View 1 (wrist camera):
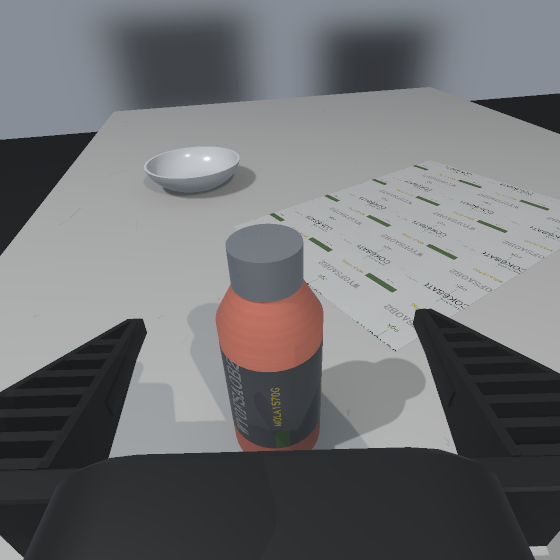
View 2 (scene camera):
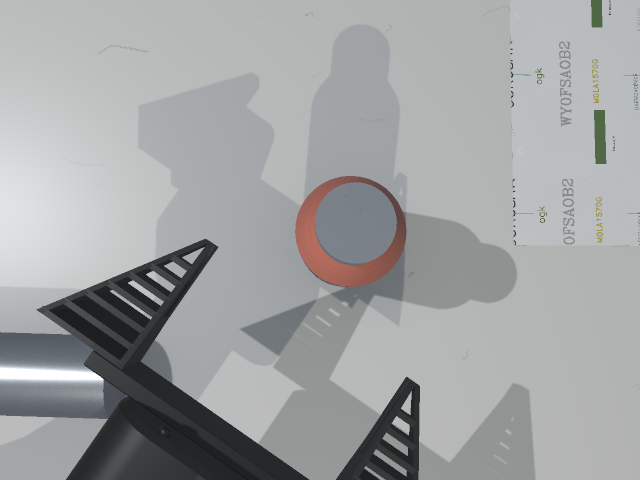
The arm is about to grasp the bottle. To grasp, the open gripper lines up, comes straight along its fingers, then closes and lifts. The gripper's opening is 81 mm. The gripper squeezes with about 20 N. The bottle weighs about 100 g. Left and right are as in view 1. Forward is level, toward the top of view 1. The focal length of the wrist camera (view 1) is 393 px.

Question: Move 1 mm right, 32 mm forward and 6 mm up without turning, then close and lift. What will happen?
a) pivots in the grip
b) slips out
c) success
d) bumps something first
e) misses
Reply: c

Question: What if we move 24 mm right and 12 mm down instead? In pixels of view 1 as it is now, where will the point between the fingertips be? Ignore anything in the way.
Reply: (356, 346)

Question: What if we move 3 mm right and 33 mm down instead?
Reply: (290, 390)

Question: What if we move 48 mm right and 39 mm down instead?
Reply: (417, 399)

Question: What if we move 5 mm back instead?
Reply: (278, 333)

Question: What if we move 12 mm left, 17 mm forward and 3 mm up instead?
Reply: (242, 282)

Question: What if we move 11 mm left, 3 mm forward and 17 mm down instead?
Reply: (247, 353)

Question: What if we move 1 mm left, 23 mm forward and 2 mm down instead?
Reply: (276, 281)

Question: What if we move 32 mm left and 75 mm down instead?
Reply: (209, 459)
